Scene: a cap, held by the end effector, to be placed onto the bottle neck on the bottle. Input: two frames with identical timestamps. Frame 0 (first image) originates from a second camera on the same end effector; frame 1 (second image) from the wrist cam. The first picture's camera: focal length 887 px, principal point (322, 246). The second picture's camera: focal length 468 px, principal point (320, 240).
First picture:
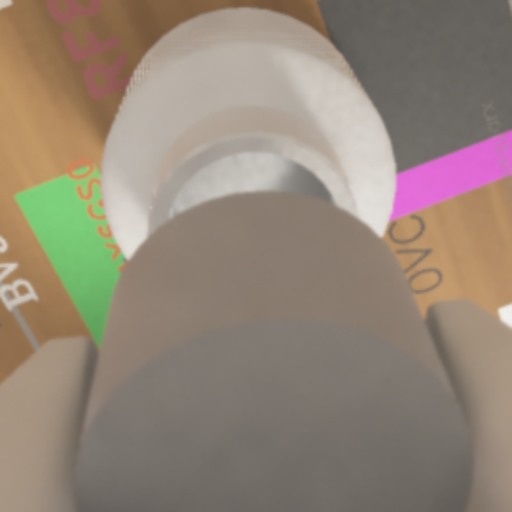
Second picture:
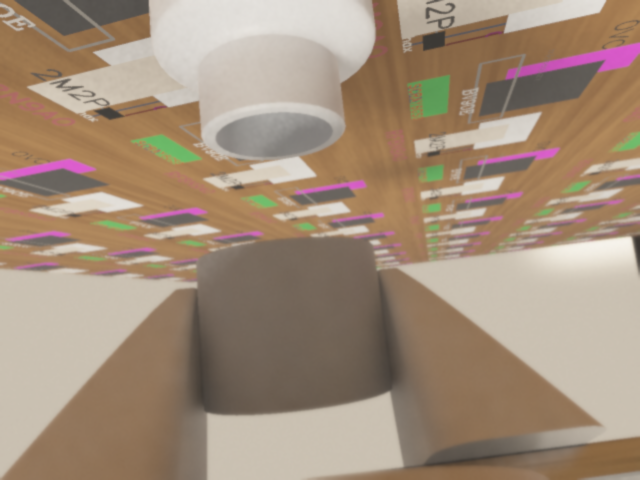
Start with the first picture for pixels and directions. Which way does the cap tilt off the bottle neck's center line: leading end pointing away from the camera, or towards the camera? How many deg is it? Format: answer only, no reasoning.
2° towards

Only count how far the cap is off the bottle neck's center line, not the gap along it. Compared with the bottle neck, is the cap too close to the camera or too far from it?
Too far
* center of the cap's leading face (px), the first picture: (263, 330)
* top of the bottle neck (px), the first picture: (255, 235)
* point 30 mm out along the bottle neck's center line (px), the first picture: (263, 324)
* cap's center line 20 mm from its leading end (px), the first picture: (272, 423)
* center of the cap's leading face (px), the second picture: (286, 255)
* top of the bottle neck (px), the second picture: (274, 137)
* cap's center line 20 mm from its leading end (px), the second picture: (294, 343)
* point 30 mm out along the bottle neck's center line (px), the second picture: (286, 259)
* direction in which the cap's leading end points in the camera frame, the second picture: [-0.11, -0.98, 0.19]
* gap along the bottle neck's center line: 29.4 mm
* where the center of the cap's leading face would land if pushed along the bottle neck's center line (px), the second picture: (274, 135)
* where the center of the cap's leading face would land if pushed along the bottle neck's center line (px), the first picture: (255, 243)
